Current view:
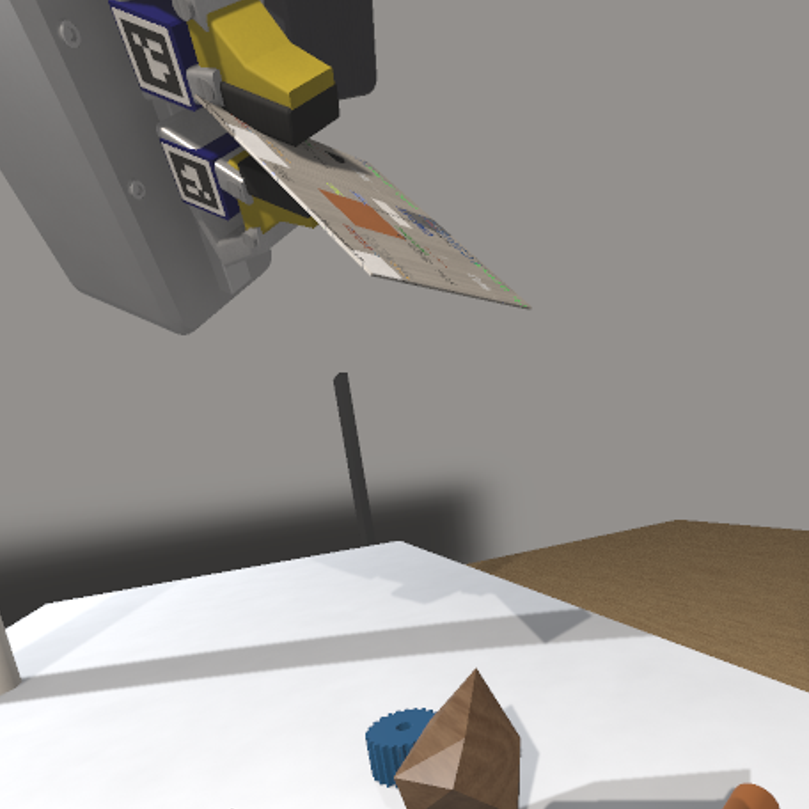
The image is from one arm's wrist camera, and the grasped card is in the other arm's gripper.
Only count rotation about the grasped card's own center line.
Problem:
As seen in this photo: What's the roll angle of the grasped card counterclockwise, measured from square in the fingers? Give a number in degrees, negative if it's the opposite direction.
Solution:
-26

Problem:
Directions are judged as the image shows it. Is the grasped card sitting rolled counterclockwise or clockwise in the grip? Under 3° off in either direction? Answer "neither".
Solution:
Clockwise
